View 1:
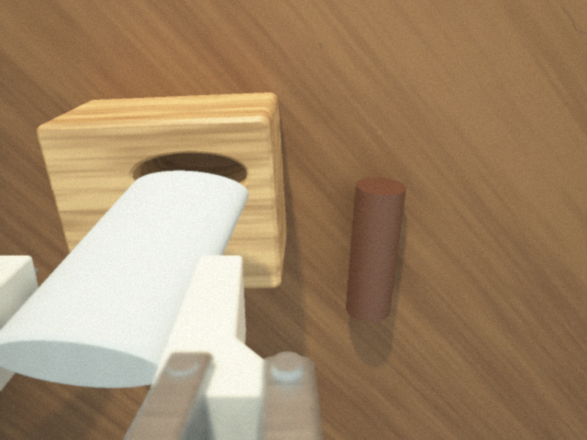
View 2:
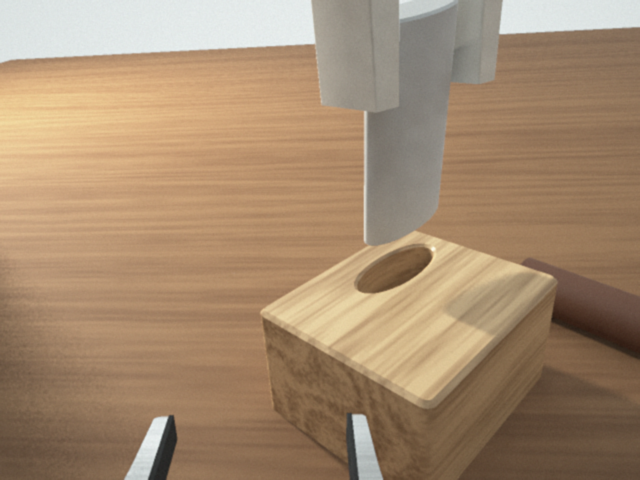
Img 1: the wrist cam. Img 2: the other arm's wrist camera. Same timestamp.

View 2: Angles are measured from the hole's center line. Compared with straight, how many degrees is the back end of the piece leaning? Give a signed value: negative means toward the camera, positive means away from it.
-8°
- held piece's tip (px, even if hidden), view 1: (190, 189)
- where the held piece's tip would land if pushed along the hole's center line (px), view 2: (401, 260)
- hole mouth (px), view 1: (189, 176)
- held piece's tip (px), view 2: (402, 222)
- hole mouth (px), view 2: (396, 266)
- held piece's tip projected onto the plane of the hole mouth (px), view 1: (201, 173)
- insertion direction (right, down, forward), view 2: [0.06, 0.89, 0.46]

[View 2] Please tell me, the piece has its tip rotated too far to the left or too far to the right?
Too far to the left.

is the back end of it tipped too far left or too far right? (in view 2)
right
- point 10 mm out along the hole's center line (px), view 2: (397, 241)

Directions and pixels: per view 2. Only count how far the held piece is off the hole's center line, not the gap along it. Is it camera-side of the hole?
No.

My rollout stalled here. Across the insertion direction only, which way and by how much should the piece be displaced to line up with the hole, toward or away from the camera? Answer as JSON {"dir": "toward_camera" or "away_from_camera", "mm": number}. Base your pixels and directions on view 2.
{"dir": "toward_camera", "mm": 4.2}
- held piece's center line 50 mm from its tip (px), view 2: (410, 82)
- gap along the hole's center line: 15.4 mm
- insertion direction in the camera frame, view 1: [0.03, -0.42, 0.91]

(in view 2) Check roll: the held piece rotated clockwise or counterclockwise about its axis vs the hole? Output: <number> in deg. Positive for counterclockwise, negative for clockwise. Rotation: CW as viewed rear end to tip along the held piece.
-3

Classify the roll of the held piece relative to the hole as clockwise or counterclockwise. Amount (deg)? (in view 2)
clockwise, 3°
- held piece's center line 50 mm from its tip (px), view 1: (121, 293)

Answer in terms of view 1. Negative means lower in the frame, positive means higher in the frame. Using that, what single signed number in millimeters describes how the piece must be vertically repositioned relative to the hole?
-1.3 mm

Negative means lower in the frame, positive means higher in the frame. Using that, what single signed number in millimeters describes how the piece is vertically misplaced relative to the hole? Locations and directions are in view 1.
+1.3 mm
